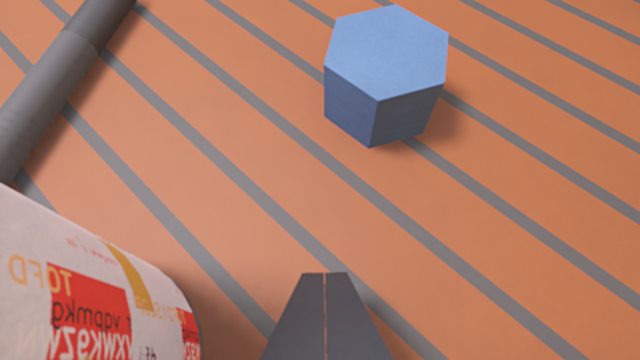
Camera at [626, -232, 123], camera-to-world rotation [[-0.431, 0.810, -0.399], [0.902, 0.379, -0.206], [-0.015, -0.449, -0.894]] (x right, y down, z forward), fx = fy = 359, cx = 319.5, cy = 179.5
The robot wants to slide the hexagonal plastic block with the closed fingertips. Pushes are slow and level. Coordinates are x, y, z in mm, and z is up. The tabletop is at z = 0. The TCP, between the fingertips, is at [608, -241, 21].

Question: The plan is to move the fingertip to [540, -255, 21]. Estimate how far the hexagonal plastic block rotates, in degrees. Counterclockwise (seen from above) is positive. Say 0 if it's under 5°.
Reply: 0

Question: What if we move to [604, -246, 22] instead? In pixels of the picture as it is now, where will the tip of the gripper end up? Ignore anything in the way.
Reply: [312, 259]
